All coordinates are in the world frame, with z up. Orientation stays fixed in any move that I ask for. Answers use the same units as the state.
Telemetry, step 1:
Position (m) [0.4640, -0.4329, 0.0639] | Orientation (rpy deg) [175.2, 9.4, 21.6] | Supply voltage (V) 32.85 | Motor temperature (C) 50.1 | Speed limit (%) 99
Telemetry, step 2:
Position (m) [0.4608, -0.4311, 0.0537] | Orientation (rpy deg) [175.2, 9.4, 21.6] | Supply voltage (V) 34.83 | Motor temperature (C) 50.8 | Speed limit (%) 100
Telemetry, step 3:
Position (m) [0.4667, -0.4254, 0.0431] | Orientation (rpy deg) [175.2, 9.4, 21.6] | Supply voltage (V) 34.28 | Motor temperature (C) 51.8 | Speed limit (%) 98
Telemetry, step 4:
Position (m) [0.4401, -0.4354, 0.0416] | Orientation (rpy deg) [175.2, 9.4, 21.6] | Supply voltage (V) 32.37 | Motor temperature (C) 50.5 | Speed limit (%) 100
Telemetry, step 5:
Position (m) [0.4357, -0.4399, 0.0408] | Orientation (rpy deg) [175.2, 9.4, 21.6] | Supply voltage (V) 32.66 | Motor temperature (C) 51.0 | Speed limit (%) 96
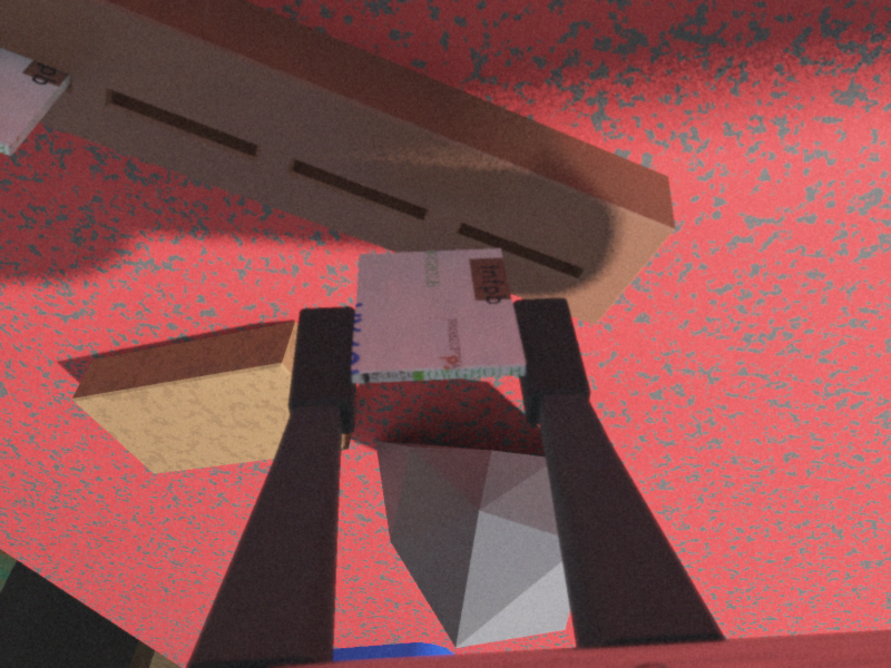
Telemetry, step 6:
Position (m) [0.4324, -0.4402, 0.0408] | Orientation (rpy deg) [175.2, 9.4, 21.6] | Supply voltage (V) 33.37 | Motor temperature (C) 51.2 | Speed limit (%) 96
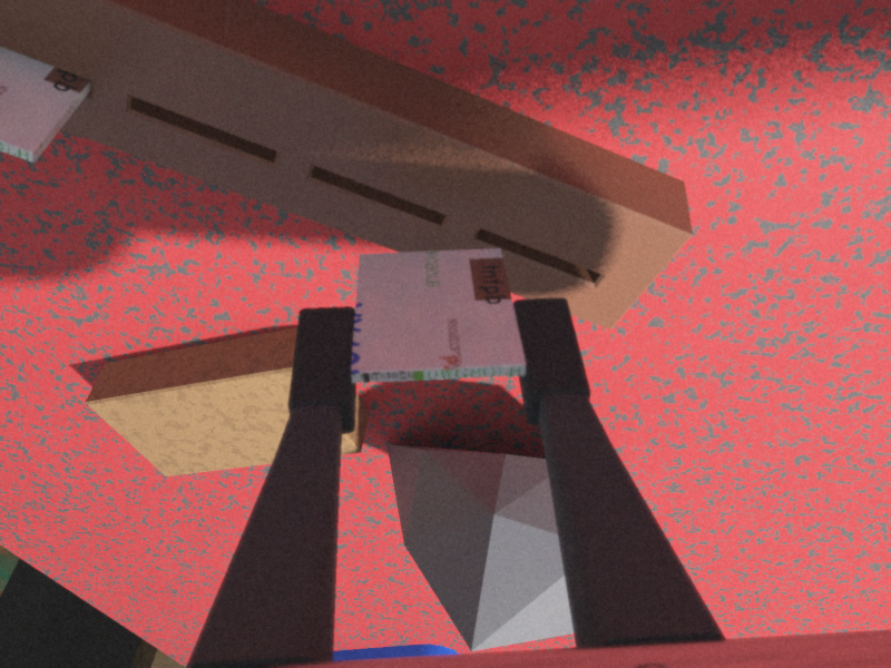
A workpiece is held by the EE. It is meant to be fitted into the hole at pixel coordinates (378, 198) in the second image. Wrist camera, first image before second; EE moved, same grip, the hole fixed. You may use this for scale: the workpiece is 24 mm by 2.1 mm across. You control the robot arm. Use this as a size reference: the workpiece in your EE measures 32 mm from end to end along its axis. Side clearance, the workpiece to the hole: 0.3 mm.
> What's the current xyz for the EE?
[0.4324, -0.4402, 0.0408]

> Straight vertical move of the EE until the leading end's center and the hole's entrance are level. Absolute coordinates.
[0.4324, -0.4402, 0.0313]

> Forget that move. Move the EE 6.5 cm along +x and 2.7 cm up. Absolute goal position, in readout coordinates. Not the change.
[0.4974, -0.4402, 0.0678]

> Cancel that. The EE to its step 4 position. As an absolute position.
[0.4401, -0.4354, 0.0416]

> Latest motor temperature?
51.2 C
